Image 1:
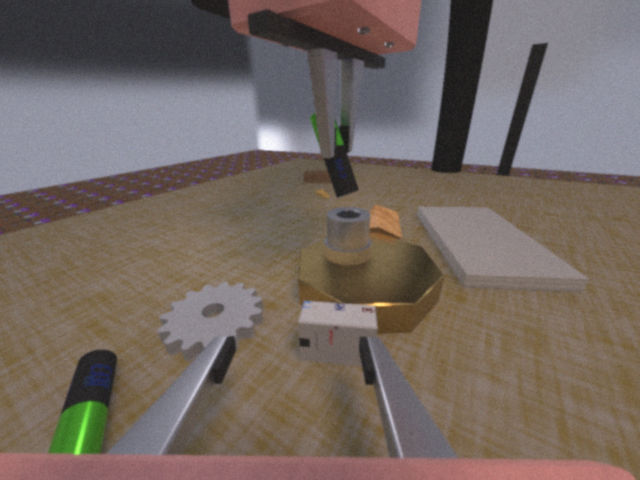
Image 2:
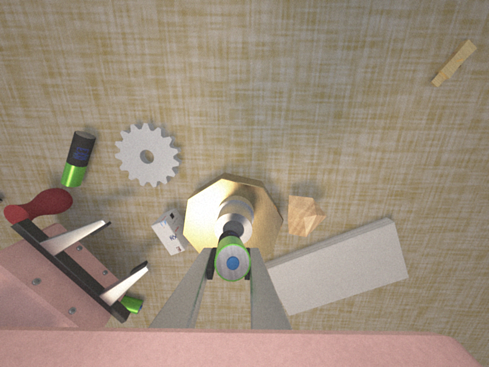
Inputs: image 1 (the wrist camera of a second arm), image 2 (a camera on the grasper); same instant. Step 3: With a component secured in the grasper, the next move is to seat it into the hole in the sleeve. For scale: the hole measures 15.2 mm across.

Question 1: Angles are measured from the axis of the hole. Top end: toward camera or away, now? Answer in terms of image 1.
away
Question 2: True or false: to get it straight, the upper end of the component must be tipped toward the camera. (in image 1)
True
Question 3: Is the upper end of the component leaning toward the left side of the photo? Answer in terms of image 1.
Yes
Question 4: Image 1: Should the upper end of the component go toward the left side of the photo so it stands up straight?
No
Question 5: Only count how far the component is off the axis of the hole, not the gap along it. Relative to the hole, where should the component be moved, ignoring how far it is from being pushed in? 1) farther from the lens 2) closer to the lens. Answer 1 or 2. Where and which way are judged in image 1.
1
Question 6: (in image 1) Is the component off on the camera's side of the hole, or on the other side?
the camera's side
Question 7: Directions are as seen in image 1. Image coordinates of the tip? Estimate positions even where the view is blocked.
[347, 194]
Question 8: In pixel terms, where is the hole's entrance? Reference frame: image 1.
[348, 213]
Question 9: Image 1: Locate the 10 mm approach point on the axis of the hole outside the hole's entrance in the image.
[349, 198]
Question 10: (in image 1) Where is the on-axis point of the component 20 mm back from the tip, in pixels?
[337, 162]
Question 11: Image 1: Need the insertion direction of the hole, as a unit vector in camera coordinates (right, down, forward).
[0.02, 0.89, 0.45]
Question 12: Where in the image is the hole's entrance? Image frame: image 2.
[233, 230]
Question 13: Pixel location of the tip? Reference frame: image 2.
[229, 241]
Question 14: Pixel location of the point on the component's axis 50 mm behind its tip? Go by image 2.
[232, 262]
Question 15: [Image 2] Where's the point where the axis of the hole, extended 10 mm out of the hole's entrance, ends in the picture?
[232, 238]
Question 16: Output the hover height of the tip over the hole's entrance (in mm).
13.3 mm
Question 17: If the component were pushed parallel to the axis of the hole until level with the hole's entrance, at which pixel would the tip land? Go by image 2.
[230, 230]
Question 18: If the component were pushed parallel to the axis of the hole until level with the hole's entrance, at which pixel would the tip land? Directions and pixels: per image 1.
[347, 214]
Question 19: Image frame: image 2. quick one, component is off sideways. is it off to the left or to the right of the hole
to the left
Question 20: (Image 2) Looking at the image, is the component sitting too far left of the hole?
Yes
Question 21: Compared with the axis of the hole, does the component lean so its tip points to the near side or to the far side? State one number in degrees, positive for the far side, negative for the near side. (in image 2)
27
